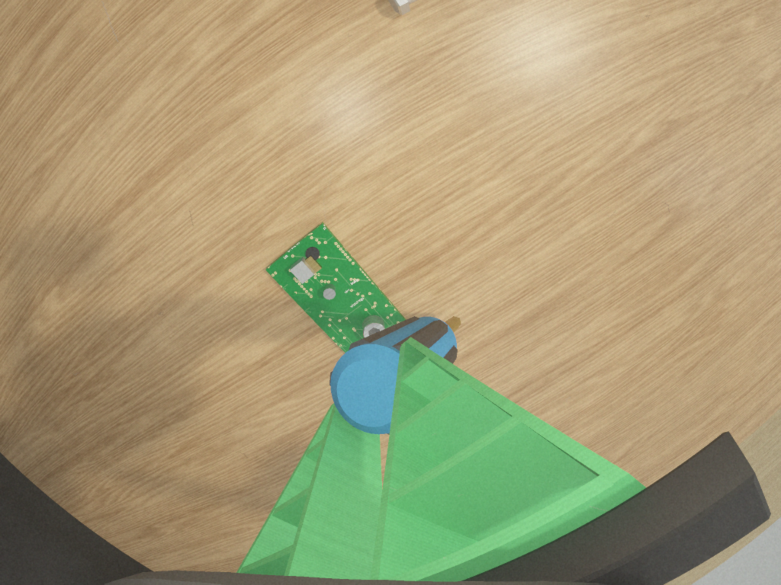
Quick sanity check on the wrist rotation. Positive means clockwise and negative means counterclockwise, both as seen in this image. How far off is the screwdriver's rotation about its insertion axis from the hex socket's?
-12°
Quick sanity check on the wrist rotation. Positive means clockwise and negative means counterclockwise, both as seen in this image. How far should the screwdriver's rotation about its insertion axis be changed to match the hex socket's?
12°
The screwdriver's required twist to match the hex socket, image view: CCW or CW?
CW
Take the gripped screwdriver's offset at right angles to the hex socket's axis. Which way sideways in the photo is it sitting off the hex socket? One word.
right
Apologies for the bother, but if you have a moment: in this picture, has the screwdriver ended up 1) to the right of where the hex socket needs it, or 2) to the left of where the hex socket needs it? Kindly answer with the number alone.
1
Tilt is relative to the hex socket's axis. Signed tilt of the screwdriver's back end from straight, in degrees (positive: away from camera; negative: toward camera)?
-28°
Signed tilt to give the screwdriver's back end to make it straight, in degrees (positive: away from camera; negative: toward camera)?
+28°
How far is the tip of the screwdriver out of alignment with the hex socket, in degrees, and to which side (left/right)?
15 degrees, right
